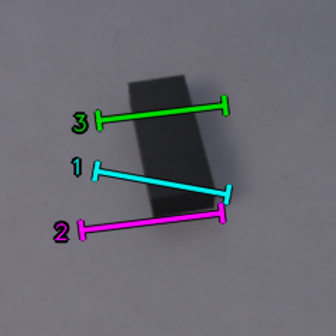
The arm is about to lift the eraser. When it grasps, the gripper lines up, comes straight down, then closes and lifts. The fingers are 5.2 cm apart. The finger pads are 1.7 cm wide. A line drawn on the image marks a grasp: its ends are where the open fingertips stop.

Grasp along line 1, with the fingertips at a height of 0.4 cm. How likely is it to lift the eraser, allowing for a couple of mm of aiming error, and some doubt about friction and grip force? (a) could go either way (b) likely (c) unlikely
b
